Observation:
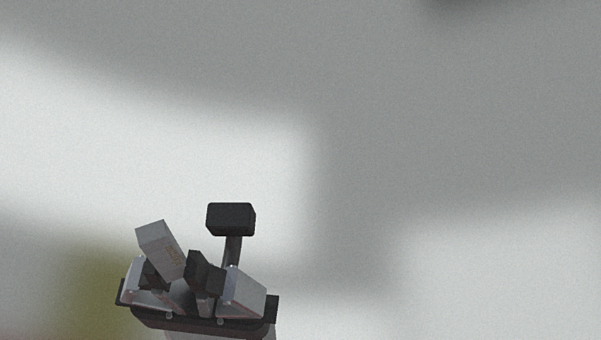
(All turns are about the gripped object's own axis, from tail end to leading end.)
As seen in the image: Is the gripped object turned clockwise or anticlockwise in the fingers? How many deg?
anticlockwise, 27.2 degrees
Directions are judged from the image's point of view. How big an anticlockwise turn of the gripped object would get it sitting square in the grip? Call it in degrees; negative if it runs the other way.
-27.2
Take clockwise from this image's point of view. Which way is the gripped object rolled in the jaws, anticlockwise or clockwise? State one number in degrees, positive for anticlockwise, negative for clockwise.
27.2
